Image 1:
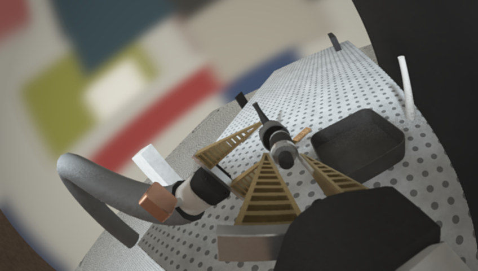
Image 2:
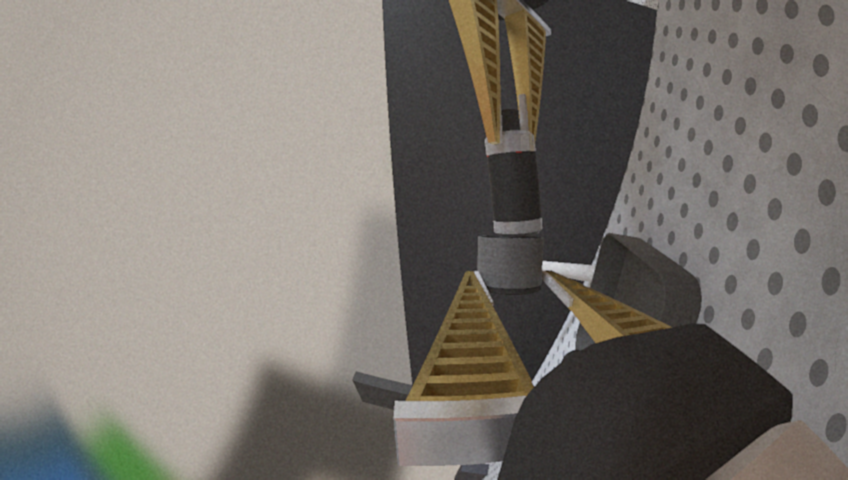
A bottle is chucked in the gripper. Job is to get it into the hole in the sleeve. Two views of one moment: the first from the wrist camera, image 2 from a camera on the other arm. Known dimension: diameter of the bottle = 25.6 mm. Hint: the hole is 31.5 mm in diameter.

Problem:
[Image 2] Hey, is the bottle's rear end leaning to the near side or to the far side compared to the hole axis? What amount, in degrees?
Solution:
Near side, 7.9°
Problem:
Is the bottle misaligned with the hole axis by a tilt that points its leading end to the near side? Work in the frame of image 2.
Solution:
No
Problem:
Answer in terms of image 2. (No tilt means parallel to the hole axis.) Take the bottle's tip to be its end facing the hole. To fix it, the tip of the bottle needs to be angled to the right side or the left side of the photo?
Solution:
It needs to be angled to the left side.
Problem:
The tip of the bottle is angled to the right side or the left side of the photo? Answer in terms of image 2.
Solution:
It is angled to the right side.
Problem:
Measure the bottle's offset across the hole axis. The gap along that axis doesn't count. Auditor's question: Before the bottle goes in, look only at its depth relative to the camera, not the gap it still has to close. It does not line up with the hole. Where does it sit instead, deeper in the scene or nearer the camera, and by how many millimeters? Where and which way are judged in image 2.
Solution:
Deeper in the scene, 3.3 mm
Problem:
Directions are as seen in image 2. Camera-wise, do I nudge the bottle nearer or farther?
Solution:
nearer
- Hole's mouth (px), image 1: (276, 138)
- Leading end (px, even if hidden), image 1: (280, 140)
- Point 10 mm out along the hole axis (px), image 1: (278, 141)
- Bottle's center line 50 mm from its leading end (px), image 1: (284, 156)
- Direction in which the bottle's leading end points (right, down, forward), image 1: [0.15, -0.26, 0.95]
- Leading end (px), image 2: (518, 233)
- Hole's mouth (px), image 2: (510, 236)
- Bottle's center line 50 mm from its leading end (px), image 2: (509, 138)
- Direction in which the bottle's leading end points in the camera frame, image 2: [0.12, 0.98, 0.18]
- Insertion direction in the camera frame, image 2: [0.00, 1.00, 0.08]
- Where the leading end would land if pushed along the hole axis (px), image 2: (518, 236)
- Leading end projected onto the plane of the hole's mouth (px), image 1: (280, 140)
